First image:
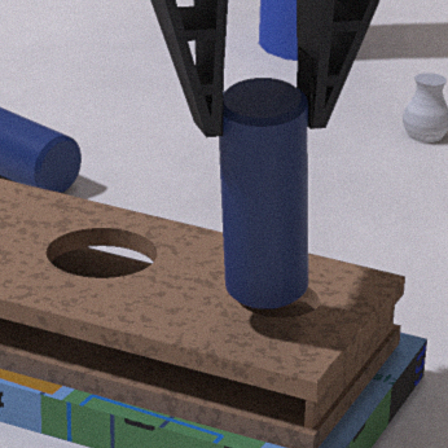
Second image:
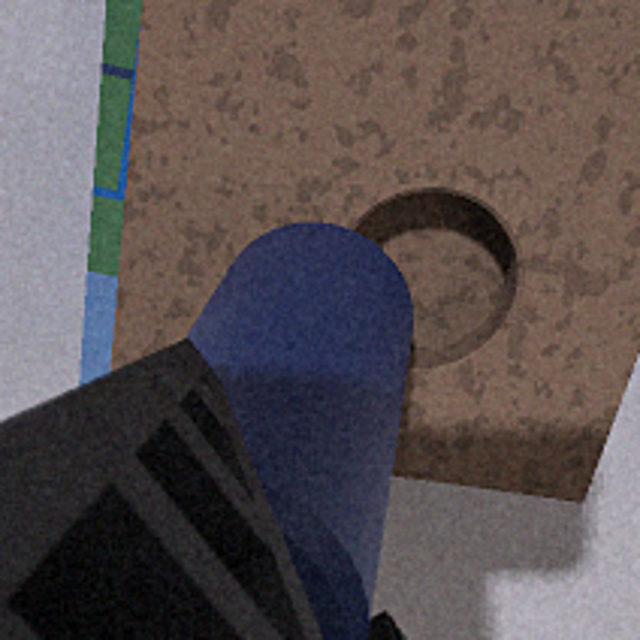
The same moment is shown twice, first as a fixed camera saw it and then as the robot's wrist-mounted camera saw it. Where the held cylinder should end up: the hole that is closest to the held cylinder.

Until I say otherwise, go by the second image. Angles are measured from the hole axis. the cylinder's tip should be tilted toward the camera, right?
yes

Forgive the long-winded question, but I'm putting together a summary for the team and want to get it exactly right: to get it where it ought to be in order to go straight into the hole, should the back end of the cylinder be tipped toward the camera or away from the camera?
Away

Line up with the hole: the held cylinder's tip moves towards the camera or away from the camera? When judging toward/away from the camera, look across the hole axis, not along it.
Away

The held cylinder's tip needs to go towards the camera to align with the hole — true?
No

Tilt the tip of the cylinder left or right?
Left
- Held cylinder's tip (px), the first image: (267, 287)
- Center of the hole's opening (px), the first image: (278, 296)
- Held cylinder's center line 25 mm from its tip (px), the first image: (265, 228)
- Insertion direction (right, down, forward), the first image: [-0.07, 0.86, 0.50]
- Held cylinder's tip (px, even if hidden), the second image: (316, 315)
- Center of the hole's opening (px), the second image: (426, 286)
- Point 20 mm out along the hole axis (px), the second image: (442, 336)
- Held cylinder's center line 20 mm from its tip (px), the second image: (296, 369)
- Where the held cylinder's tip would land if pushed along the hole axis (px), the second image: (313, 284)
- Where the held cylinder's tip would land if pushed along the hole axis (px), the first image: (265, 319)

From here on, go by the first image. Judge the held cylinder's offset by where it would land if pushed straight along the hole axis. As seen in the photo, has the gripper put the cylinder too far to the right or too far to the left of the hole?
It has put it too far to the left.
